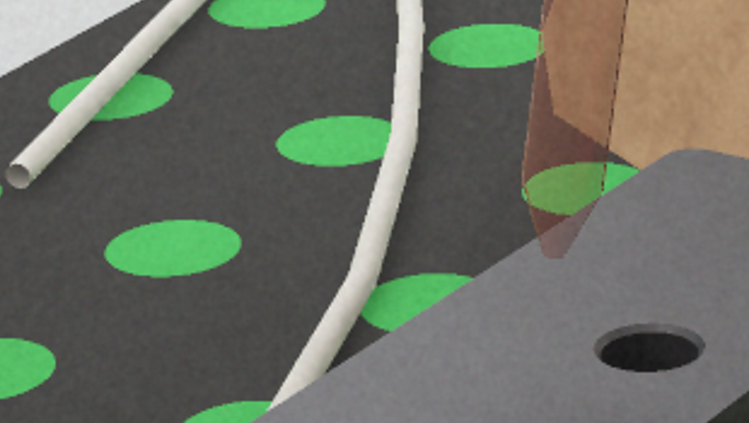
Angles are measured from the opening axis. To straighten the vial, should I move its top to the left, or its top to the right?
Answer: Top to the left
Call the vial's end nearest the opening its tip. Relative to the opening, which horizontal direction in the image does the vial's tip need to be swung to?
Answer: Right
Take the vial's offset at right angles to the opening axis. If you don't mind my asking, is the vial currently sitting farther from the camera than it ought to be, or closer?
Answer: closer
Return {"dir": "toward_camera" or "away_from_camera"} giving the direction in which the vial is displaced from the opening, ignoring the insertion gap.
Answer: {"dir": "toward_camera"}
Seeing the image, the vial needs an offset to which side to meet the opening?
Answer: The right
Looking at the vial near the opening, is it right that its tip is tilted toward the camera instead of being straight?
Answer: Yes
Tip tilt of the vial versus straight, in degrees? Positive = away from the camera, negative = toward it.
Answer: -8°
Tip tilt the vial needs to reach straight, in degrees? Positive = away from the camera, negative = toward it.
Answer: +8°
